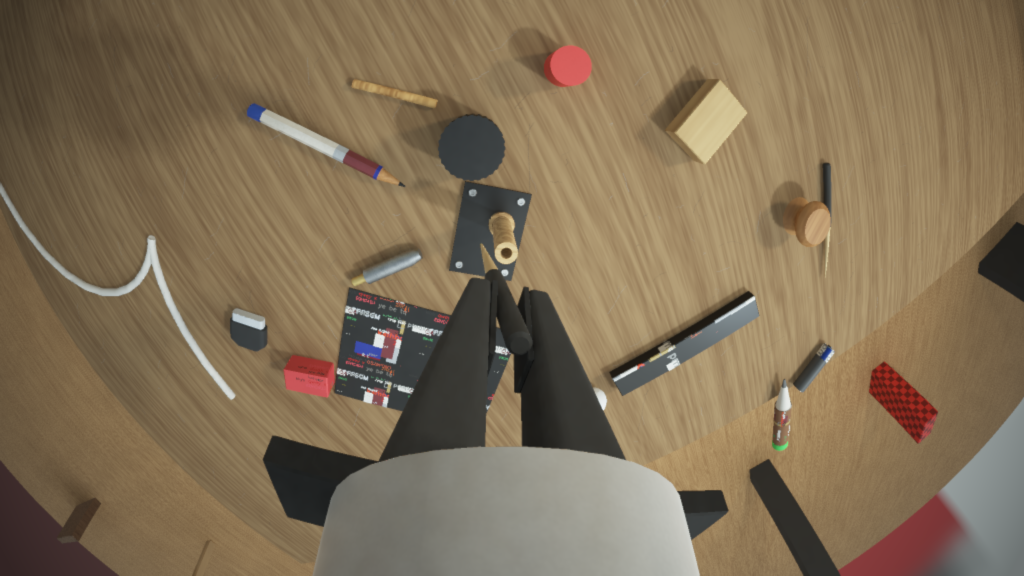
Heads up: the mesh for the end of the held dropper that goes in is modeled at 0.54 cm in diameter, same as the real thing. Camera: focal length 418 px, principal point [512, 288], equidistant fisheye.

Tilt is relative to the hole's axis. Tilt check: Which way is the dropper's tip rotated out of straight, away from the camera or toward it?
The tip is rotated 4° away from the camera.
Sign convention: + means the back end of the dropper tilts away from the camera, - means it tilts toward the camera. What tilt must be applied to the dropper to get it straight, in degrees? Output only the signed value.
+4
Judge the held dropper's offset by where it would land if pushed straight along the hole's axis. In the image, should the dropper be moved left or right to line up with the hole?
Right
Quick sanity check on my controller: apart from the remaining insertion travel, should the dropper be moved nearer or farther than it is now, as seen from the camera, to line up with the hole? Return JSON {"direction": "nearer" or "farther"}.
{"direction": "farther"}
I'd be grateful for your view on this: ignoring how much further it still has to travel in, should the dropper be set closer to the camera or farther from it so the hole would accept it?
farther
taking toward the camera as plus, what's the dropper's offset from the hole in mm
+8.8 mm
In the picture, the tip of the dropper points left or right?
left
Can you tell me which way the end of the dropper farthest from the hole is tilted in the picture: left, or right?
Right
